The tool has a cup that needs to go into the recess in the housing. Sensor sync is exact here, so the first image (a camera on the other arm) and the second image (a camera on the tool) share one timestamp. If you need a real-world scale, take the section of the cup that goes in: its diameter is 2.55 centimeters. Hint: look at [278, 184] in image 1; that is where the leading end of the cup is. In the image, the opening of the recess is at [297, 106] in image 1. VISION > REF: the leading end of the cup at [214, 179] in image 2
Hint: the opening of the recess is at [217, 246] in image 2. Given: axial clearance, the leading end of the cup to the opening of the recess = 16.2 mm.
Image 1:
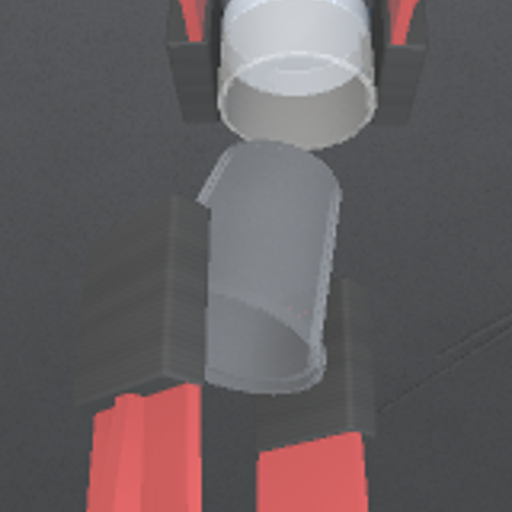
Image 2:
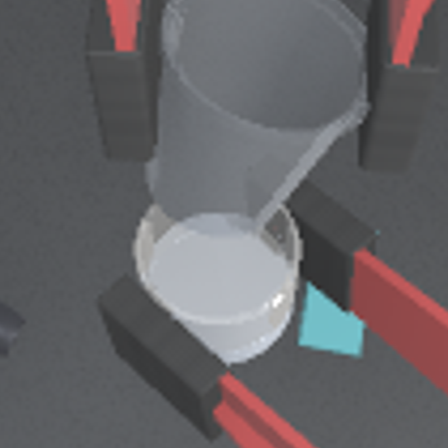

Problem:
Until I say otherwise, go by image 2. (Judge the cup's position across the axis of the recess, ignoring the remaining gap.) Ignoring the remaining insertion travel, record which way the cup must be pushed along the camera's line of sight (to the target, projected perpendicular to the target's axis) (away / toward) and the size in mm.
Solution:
Toward, 6.1 mm
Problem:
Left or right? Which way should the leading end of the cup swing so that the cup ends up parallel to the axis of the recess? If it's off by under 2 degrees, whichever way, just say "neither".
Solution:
Right
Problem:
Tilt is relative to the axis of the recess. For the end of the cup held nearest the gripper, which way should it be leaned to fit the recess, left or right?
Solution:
left
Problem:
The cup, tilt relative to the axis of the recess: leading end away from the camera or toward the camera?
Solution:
Toward
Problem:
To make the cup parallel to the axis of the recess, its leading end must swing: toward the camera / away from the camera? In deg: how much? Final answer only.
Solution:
5.5 degrees away
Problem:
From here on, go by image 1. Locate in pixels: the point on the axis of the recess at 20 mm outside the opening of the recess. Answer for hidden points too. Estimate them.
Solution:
[298, 187]
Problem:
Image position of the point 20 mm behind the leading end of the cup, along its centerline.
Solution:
[251, 264]
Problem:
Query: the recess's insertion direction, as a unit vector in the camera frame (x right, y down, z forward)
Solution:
[-0.03, -0.92, 0.39]
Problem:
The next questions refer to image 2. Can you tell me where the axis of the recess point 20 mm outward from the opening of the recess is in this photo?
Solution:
[216, 198]
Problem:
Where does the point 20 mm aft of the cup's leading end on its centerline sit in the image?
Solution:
[243, 113]
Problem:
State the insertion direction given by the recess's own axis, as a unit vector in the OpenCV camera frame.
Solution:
[-0.05, 0.26, 0.96]
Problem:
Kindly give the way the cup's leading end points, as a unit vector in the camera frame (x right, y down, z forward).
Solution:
[-0.30, 0.35, 0.89]
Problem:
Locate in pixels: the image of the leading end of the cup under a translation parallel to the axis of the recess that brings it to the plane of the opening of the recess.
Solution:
[215, 219]
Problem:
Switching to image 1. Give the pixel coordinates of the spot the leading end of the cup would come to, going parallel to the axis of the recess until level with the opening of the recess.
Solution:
[278, 120]
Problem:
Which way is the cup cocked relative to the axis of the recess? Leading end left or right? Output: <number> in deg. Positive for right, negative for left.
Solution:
14.7
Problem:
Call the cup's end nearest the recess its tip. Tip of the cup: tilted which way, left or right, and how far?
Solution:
14.7° to the right
